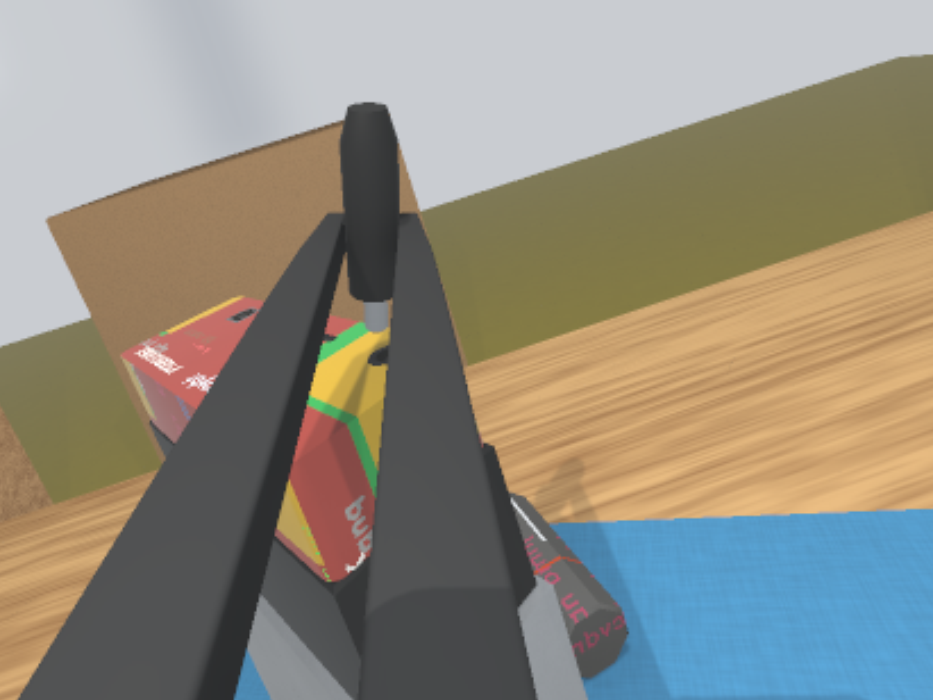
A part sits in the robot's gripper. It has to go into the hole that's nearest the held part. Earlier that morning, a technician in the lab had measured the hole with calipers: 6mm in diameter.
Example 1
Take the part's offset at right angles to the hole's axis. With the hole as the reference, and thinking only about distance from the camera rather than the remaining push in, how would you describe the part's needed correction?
Closer to the camera

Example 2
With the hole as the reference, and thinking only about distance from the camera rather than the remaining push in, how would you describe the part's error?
Further from the camera than the target

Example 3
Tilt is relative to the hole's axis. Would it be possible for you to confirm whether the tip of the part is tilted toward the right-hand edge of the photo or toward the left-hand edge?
It is tilted toward the left-hand edge.

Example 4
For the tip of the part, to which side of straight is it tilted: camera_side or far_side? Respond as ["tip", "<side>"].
["tip", "far_side"]

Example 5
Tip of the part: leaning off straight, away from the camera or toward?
Away

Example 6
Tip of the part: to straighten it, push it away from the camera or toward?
Toward
